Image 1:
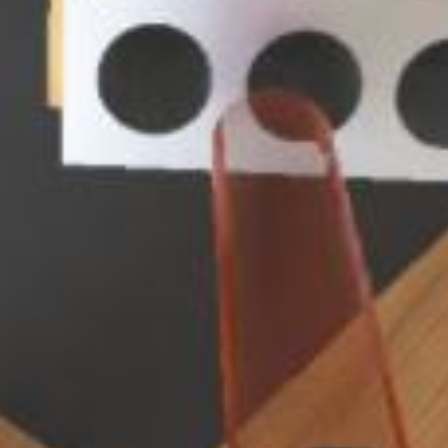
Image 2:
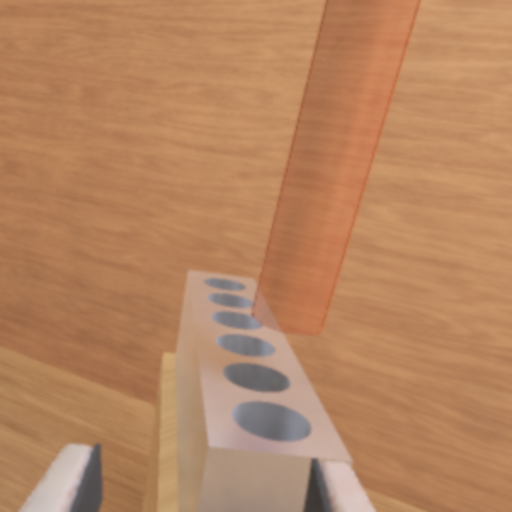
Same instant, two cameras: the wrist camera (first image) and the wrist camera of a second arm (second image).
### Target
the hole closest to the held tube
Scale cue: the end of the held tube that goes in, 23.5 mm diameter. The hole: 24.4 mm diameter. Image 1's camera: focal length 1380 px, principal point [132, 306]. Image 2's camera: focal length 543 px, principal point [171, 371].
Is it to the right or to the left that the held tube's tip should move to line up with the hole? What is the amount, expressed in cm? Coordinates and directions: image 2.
0.57 cm left
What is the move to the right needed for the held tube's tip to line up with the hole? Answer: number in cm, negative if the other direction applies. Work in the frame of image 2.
-0.57
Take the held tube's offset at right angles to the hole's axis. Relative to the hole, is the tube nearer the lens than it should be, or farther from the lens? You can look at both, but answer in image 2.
Nearer
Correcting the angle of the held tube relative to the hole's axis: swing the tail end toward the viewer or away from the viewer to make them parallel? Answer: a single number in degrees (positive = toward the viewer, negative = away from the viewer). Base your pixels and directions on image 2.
1
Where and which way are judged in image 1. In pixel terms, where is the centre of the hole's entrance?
[303, 87]
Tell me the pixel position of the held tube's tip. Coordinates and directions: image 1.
[271, 143]
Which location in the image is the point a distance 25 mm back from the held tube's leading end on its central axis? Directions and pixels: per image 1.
[279, 199]
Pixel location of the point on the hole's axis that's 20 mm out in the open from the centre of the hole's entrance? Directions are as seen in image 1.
[311, 120]
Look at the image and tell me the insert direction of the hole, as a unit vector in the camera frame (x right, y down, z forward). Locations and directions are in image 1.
[0.04, -0.46, 0.89]
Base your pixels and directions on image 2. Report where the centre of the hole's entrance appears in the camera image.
[256, 376]
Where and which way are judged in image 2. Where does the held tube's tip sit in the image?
[285, 323]
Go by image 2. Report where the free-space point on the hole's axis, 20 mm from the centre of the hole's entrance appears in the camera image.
[267, 324]
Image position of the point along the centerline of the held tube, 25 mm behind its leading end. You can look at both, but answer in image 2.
[306, 247]
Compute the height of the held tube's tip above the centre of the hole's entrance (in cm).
2.35
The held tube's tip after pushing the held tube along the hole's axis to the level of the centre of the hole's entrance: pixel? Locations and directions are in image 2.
[271, 387]
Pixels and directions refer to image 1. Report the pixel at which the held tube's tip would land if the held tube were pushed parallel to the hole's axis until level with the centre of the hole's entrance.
[265, 103]
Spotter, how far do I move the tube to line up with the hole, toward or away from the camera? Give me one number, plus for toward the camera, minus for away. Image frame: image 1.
+1.8 mm
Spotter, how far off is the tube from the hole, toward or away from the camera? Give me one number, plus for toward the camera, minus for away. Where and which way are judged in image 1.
-1.8 mm
